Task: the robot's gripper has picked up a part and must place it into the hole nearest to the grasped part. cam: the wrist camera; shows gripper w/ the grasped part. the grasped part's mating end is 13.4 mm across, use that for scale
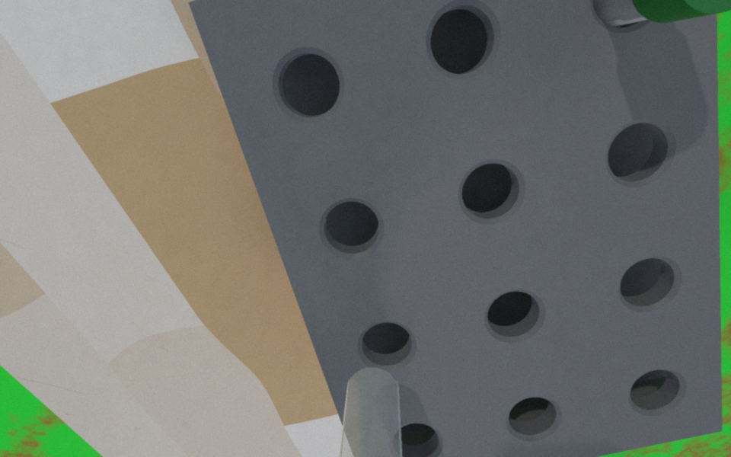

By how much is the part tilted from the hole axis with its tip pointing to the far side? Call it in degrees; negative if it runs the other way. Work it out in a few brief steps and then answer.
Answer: If it were straight, the part would be seen about 38° from end-on
It's seen about 40° from end-on
Its rear end leans 40 - 38 = 2° to the far side, so its tip points to the near side
Final answer: -2
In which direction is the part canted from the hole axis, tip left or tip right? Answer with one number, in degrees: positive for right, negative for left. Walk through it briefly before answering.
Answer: Tip at [373, 386]
20 mm back along its center line: [371, 448]
If it were straight, that would be at [375, 446]
The difference has a component of 4.4 px left
At about 4.6 px/mm, that's 4.4 / 4.6 = 1.0 mm
Its rear end leans asin(1.0 / 20) = 3° that way, so its tip points right
Final answer: 3
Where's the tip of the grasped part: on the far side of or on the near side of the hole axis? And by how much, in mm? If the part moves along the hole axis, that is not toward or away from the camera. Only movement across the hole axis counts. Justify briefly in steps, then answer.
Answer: Tip at [373, 386], hole at [386, 347]
Gap along the axis ≈ 14.6 mm
Pushed straight in, it lands at [371, 353]
Its miss has a component of 5.6 px to the far side
Scale that way ≈ 2.95 px/mm
Offset = 5.6 / 2.95 = 1.9 mm
Final answer: far side, 1.9 mm
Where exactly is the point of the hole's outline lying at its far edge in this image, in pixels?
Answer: [388, 368]
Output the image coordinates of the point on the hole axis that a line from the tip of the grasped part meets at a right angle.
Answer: [390, 379]
